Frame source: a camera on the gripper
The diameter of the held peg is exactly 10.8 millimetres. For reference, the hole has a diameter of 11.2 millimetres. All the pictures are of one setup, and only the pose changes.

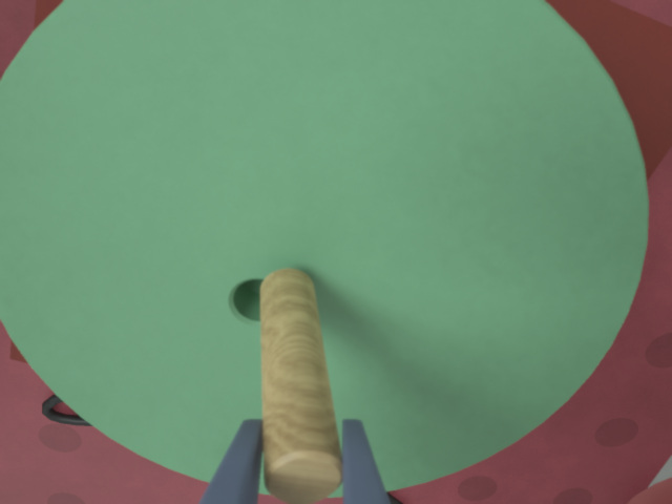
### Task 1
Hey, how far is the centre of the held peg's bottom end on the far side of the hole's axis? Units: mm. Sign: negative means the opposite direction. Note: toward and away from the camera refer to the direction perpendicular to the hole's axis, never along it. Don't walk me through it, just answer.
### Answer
-6.9

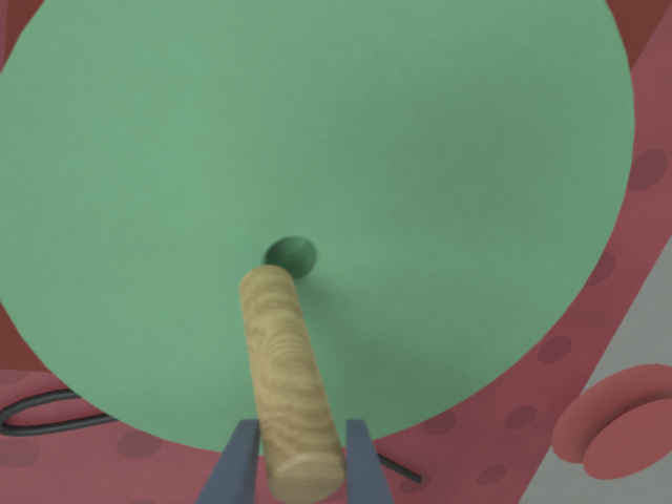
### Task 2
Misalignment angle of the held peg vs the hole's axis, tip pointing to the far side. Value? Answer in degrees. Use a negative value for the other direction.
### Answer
1

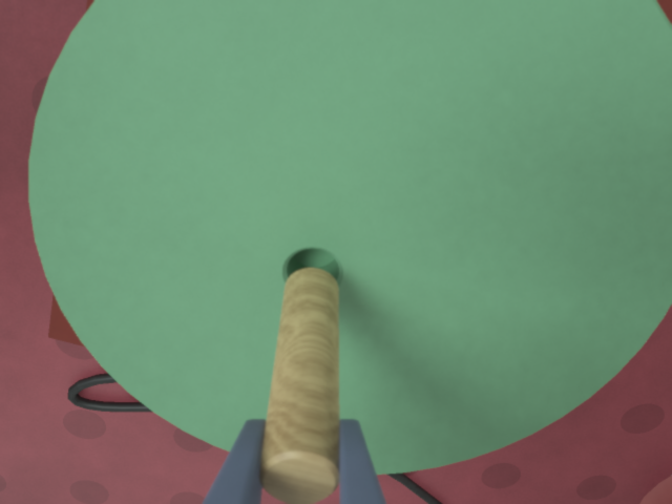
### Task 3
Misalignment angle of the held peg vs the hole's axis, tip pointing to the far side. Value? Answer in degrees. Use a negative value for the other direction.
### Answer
0
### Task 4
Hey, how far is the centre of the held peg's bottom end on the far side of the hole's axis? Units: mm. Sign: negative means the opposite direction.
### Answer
0.0

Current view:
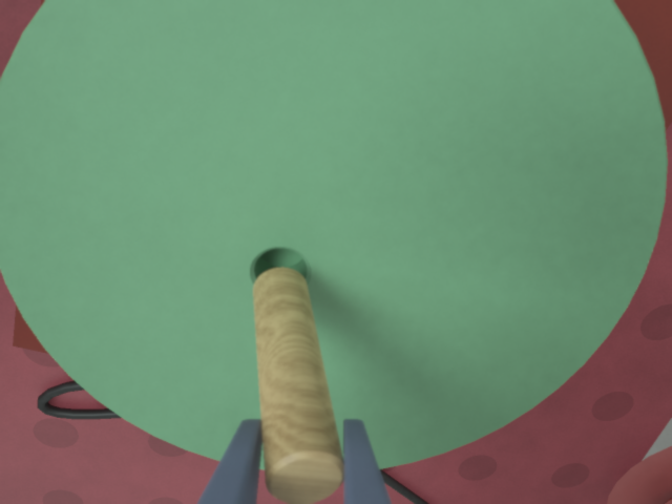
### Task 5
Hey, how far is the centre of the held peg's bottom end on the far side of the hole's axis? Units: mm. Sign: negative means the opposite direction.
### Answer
0.0

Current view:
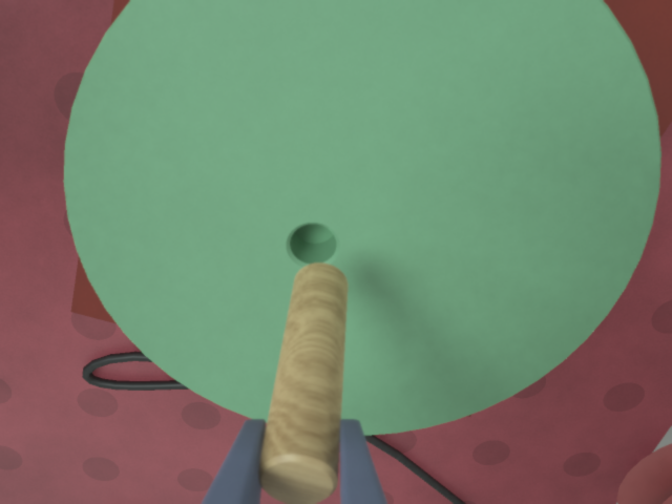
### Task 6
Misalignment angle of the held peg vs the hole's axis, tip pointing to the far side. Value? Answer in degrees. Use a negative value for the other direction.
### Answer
-2
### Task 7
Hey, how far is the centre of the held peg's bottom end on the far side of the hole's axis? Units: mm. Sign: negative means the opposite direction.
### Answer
-4.3

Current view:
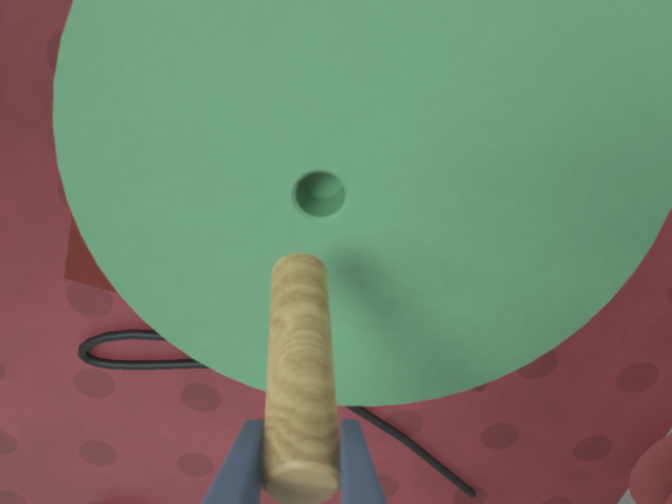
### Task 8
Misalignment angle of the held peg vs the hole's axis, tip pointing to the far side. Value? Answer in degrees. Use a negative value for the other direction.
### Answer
-6
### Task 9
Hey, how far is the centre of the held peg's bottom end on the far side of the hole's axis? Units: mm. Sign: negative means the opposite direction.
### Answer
7.1
